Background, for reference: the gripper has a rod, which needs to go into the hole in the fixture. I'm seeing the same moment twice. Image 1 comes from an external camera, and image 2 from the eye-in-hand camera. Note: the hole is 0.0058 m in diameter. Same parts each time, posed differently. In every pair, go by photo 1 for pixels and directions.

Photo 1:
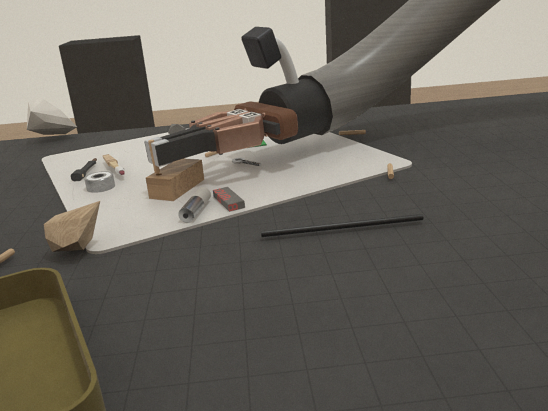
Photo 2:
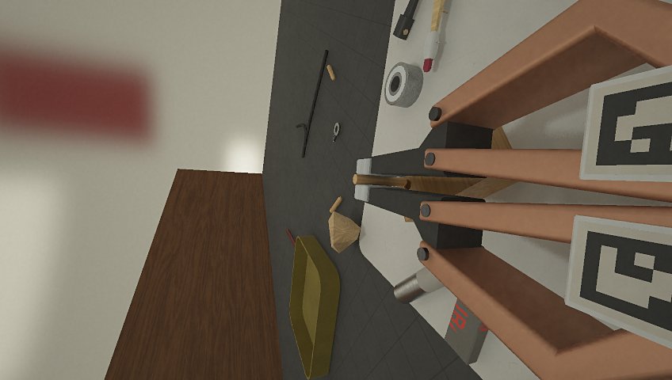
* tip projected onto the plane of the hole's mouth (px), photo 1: [157, 174]
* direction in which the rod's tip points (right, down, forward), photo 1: [0.10, 0.91, 0.41]

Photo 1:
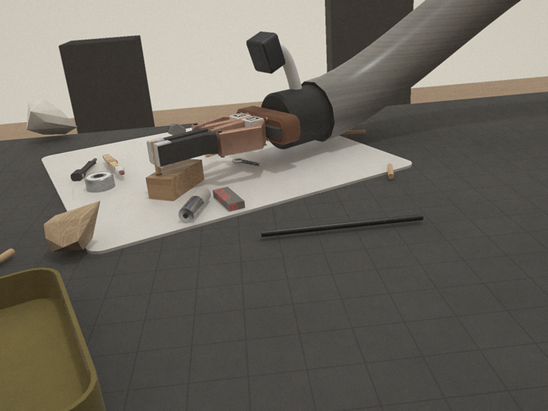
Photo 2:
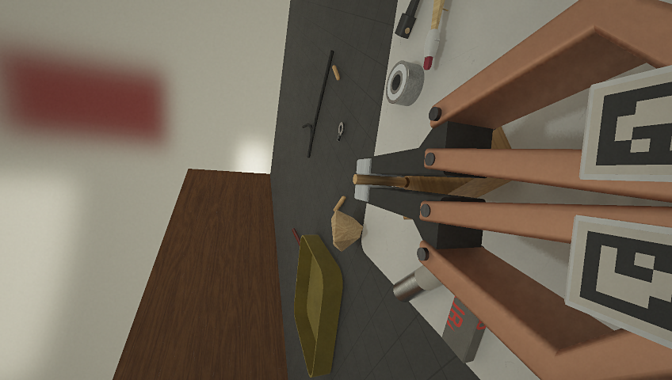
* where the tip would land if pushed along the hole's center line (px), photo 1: [158, 174]
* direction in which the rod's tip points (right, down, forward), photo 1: [0.07, 0.92, 0.39]

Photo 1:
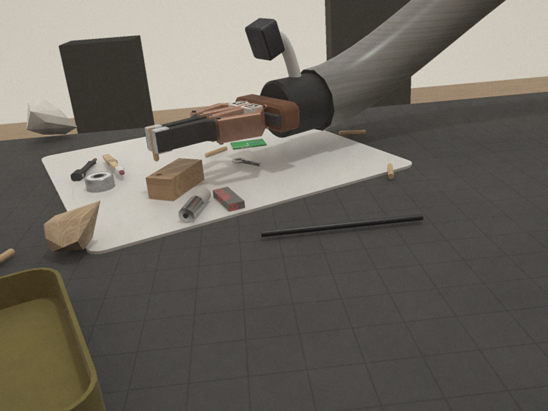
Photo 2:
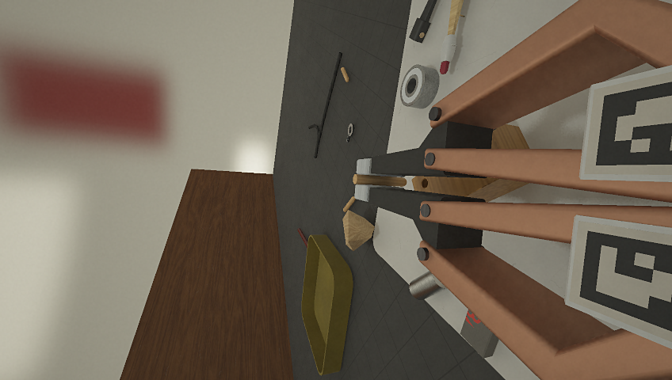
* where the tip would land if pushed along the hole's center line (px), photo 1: [158, 174]
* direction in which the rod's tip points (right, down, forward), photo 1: [0.07, 0.92, 0.39]

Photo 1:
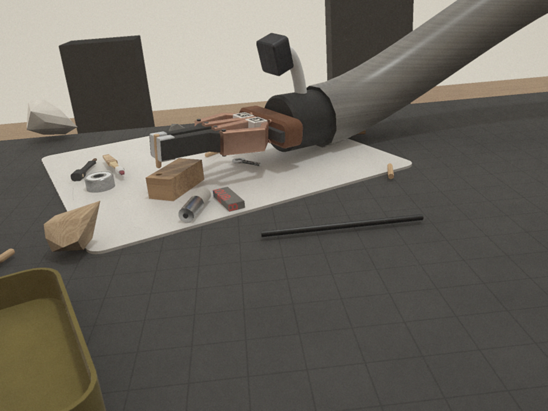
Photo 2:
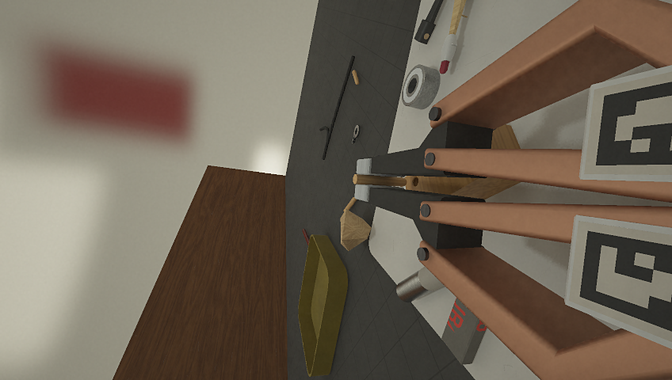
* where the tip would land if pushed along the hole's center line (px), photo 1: [159, 174]
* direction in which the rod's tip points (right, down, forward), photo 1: [-0.02, 0.91, 0.41]
